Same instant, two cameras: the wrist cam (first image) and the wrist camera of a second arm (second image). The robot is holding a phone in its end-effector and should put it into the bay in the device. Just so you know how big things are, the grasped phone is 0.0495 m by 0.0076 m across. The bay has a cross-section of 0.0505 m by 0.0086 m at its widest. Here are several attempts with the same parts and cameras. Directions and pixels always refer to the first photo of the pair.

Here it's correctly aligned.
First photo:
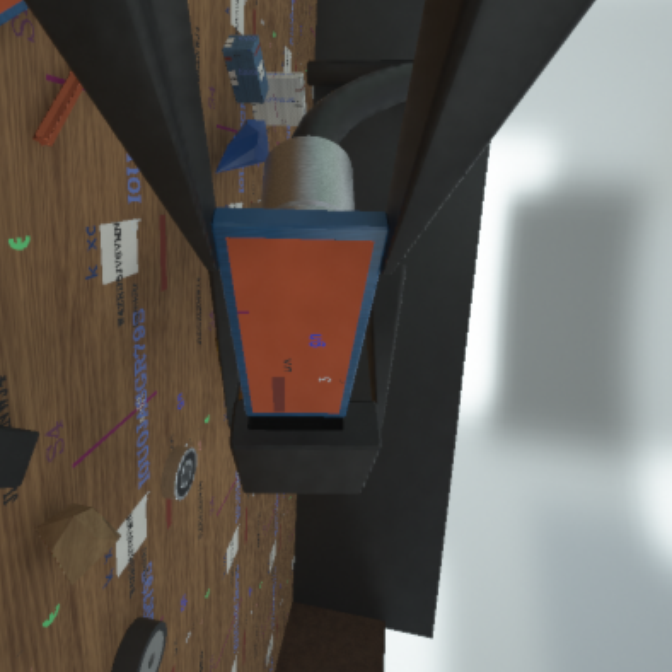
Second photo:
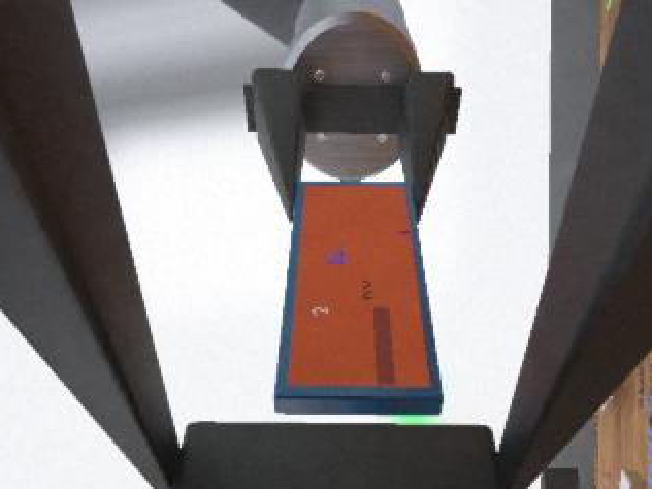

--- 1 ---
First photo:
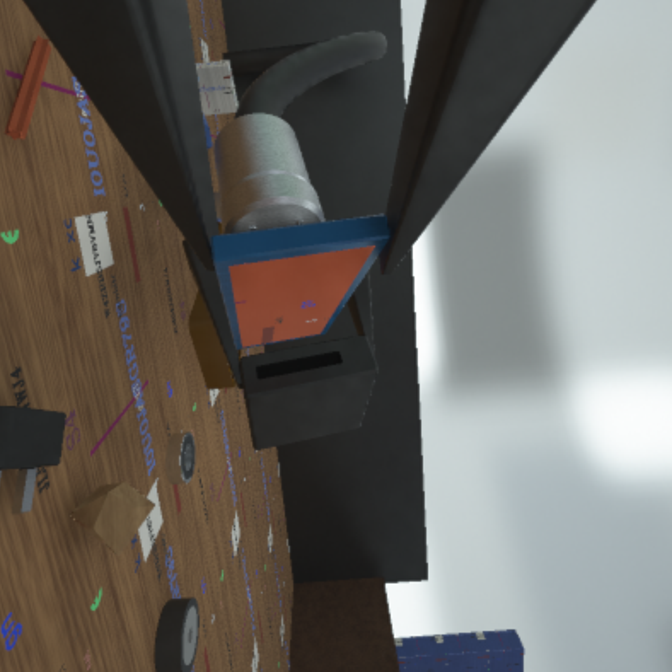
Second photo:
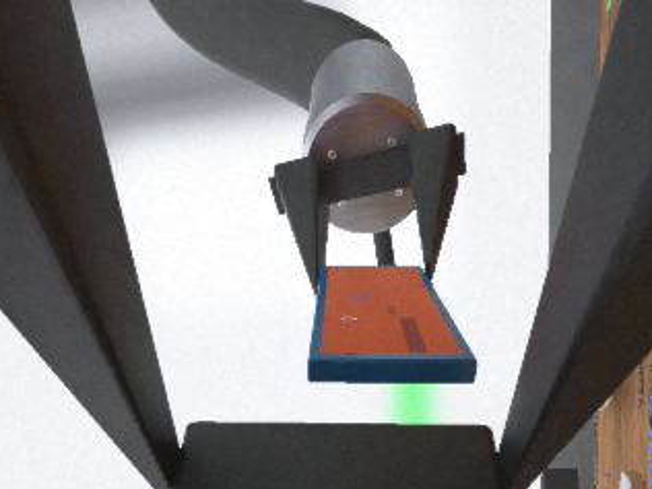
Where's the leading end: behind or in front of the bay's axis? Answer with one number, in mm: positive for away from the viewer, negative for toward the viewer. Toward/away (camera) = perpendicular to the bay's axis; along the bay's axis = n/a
4.6

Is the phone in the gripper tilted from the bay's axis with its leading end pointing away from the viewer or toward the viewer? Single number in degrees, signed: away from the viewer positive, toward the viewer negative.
20

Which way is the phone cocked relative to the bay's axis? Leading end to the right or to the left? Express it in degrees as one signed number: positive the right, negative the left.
-4

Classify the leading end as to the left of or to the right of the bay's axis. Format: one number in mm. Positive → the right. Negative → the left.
-10.9

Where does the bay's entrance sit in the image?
(299, 364)

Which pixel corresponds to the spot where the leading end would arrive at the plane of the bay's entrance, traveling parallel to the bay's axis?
(281, 357)

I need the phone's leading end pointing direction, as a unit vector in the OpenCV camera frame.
[-0.12, 0.36, 0.93]

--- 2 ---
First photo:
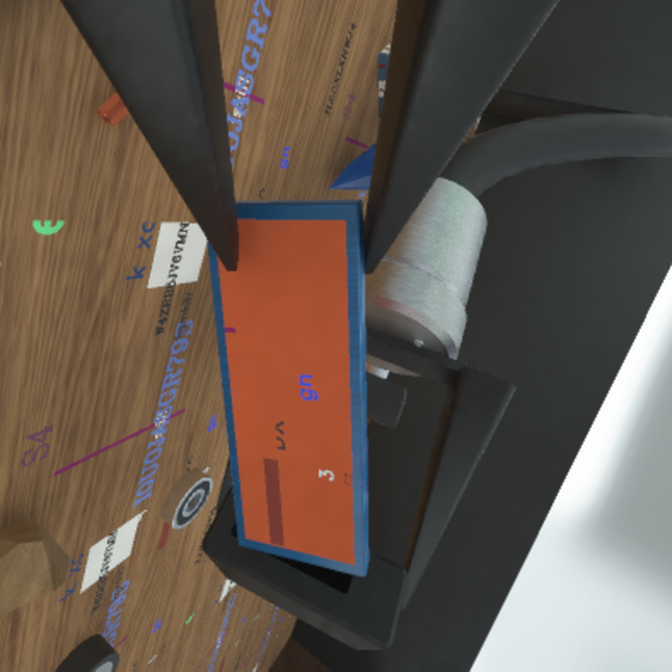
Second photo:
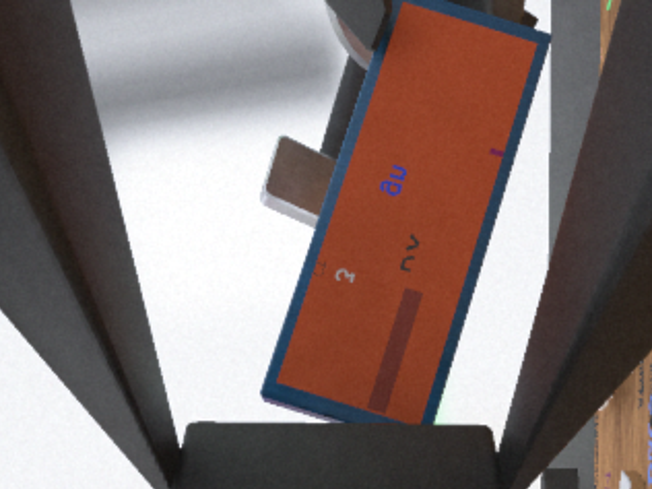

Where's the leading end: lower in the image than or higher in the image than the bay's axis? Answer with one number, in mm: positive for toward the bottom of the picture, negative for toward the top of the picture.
2.0

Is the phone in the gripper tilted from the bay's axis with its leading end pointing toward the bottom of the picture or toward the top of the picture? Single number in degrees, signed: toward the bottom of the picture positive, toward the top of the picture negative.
34

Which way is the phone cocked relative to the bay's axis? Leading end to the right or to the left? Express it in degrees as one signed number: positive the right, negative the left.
4

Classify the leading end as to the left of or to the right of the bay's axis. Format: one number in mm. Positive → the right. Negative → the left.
4.3

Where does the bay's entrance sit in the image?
(290, 551)

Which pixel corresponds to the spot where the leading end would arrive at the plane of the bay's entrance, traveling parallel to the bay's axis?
(301, 557)

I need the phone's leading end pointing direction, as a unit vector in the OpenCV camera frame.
[0.04, 0.97, 0.25]
